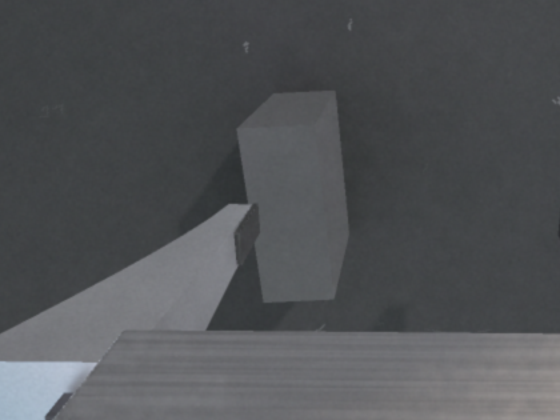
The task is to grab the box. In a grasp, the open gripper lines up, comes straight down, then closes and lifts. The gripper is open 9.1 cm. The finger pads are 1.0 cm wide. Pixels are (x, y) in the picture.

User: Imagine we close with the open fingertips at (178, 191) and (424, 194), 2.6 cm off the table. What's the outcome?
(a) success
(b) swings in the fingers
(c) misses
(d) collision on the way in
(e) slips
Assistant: a
